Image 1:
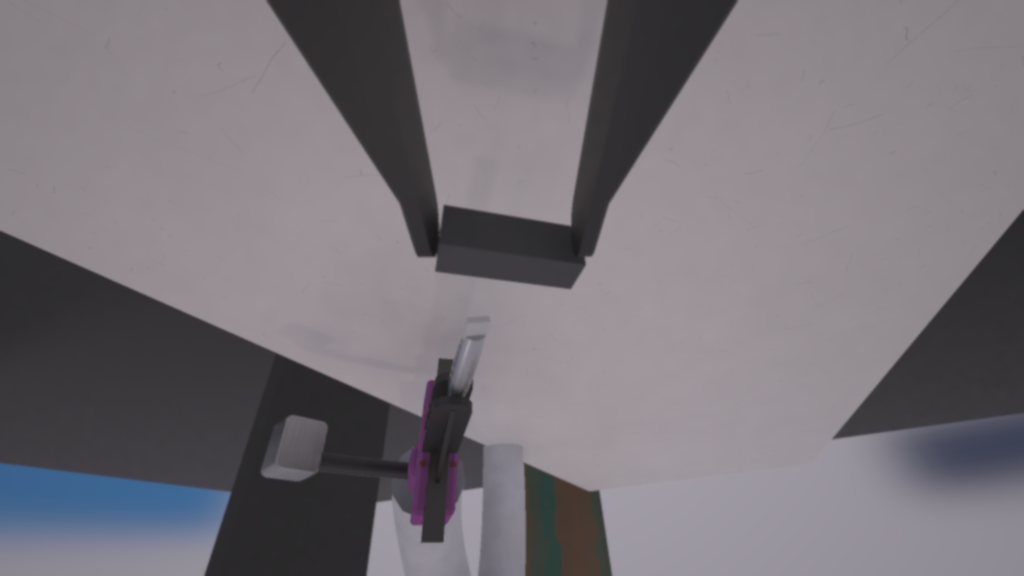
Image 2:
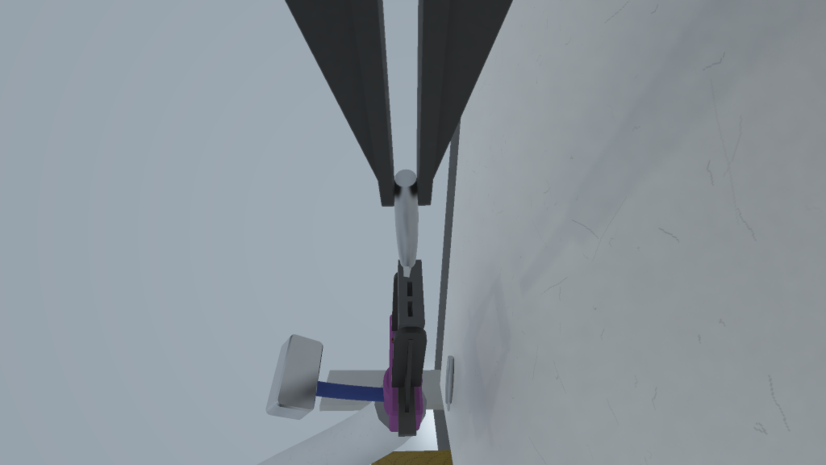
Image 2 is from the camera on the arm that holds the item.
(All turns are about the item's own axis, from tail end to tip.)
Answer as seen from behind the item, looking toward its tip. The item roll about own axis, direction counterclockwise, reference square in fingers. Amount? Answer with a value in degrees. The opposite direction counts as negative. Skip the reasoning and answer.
-12
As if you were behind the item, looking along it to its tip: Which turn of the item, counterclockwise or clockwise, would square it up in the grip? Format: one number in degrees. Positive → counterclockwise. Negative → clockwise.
12
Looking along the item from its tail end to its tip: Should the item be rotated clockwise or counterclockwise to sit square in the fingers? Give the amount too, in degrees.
12° counterclockwise
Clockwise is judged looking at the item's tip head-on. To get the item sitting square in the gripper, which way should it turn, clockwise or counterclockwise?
clockwise
